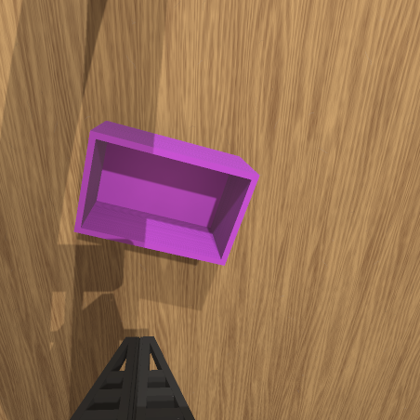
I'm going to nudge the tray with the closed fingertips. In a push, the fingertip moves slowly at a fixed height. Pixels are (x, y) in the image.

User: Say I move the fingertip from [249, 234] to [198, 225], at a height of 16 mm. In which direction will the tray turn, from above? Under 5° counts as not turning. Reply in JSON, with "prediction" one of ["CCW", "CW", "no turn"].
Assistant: {"prediction": "CW"}
